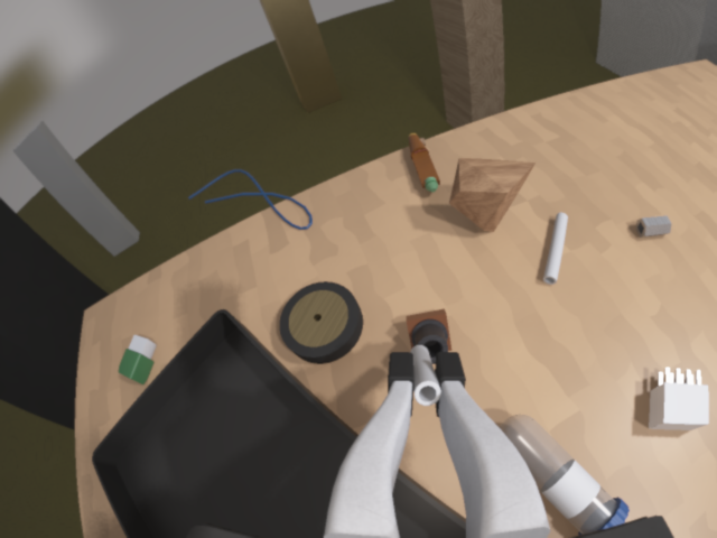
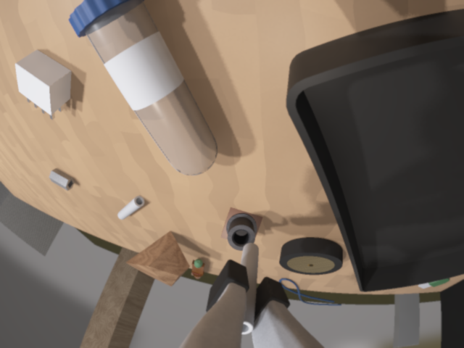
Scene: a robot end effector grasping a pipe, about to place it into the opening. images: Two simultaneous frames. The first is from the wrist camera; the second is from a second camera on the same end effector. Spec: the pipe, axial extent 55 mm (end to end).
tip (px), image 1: (419, 353)
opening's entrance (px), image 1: (432, 350)
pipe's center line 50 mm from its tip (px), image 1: (426, 389)
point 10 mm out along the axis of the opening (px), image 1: (433, 358)
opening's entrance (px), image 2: (241, 238)
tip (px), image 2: (251, 249)
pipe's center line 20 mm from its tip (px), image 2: (248, 271)
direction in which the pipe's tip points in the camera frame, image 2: [0.14, -0.24, 0.96]
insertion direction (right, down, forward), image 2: [0.05, -0.09, 1.00]
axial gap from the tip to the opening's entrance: 7.0 mm
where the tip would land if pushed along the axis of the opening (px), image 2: (250, 244)
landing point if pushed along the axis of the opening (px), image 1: (418, 348)
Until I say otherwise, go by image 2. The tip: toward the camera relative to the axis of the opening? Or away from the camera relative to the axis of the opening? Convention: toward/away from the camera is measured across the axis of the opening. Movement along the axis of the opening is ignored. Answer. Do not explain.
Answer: away
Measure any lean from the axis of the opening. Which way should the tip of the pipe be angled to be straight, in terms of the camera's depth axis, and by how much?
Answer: Away from the camera, 8.5°
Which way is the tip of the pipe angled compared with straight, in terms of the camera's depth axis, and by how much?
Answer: Toward the camera, 8.5°
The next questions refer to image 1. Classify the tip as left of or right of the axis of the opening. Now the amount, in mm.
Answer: left, 6.6 mm
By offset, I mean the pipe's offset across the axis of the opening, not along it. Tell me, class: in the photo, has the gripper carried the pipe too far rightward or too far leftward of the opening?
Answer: It has carried it too far leftward.
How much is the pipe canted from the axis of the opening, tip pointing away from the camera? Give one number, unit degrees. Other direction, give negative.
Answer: +9.9
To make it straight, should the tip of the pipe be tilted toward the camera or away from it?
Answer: The tip should be tilted 9.9° toward the camera.
